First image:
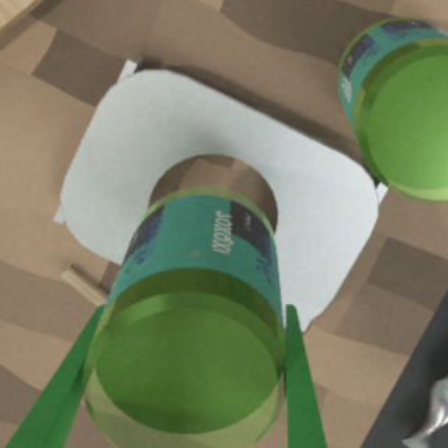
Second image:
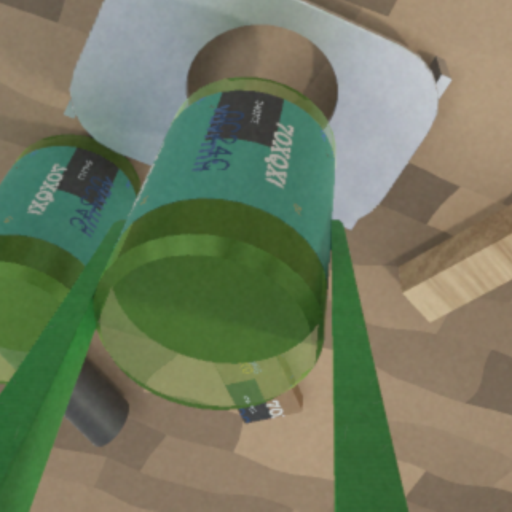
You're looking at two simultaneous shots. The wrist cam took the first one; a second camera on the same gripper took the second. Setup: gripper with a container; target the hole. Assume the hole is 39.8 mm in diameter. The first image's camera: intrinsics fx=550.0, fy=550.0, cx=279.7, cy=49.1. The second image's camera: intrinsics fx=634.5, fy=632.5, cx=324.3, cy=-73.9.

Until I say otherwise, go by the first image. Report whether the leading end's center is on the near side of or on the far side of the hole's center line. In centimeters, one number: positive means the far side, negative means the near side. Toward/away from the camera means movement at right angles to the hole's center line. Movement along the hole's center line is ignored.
-0.06
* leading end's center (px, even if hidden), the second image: x=253, y=143
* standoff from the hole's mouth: 1.95 cm
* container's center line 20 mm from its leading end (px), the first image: x=198, y=296
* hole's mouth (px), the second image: x=262, y=92
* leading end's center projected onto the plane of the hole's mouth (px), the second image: x=261, y=94
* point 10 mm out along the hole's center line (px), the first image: x=208, y=232
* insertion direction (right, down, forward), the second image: [0.00, -0.33, 0.94]
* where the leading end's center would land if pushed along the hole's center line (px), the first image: x=213, y=213
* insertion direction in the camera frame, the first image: [0.00, -0.20, 0.98]
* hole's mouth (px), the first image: x=213, y=215
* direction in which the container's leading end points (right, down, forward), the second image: [0.06, -0.33, 0.94]
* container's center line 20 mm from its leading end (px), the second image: x=237, y=207
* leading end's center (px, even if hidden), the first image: x=204, y=249
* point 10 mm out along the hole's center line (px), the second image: x=258, y=115
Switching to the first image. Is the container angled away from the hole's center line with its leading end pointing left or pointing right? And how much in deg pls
3 degrees left
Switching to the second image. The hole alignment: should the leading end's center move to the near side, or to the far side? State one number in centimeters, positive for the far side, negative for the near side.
-0.06
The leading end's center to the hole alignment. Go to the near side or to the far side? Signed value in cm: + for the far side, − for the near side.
-0.06
